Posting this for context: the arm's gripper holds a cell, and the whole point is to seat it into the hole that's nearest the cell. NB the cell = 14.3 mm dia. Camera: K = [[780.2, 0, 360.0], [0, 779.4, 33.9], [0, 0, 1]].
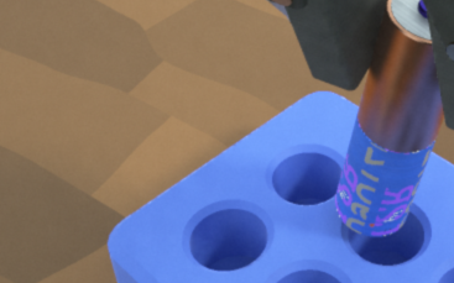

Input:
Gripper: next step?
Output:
Tilt the cell's tail end 10 degrees to the left and 5 degrees away from the viewer, pivoting on its bottom. Move the cell 3.1 mm to the right and 3.2 mm toward the viewer. Then guide it straight in.
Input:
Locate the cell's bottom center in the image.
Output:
(371, 205)
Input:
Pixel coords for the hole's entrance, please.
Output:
(386, 229)
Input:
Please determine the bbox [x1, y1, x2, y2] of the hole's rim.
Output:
[347, 199, 424, 261]
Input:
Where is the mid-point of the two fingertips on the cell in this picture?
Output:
(421, 66)
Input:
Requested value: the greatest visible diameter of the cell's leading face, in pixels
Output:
74
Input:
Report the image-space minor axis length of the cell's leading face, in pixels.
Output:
60
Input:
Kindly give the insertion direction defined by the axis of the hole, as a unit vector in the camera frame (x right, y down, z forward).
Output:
[-0.02, 0.80, 0.60]
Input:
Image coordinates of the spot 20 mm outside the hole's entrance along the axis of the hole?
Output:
(390, 155)
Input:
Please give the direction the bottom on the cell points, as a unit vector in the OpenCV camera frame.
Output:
[-0.18, 0.73, 0.66]
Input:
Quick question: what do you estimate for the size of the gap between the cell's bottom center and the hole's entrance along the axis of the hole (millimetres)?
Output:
2.7
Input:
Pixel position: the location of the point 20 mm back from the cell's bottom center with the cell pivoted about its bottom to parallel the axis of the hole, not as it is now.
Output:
(373, 130)
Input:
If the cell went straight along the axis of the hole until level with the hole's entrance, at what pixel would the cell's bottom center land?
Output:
(370, 215)
